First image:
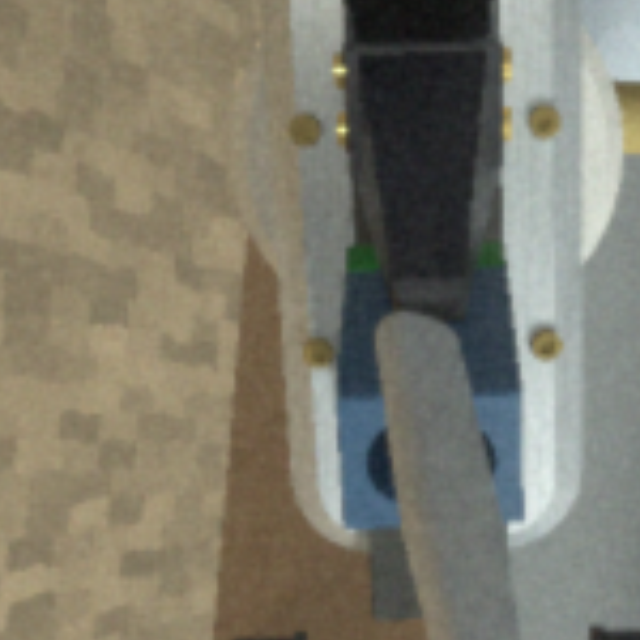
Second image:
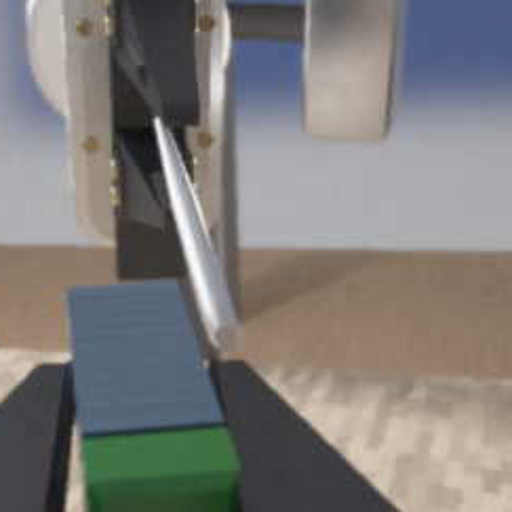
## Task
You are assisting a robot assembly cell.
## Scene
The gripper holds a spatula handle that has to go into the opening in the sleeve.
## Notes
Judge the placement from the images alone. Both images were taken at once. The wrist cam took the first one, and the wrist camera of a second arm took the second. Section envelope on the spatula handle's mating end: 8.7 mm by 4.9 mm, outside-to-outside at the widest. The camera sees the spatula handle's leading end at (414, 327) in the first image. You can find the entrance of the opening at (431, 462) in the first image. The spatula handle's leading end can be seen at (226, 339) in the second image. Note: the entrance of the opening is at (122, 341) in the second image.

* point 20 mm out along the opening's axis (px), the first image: (433, 557)
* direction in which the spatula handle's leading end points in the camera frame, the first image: [-0.08, -0.46, 0.89]
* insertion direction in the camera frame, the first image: [-0.01, -0.49, 0.87]
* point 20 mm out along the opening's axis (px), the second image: (111, 282)
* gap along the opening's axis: 0.3 mm
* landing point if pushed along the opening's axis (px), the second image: (226, 341)
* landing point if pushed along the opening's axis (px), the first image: (414, 325)
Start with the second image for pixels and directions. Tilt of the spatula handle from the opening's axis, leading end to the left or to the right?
left
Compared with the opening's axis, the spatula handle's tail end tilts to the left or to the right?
right
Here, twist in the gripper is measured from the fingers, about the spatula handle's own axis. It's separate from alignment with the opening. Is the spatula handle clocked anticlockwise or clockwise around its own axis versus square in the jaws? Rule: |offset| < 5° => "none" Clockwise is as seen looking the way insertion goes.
clockwise
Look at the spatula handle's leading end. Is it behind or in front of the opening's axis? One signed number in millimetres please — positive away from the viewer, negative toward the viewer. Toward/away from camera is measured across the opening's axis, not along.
5.2
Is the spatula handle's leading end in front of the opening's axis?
no
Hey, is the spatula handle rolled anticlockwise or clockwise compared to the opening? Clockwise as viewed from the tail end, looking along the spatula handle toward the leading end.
clockwise
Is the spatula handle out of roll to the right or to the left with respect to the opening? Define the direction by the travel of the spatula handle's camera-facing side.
left
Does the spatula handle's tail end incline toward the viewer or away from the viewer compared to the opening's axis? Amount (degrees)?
toward, 4°
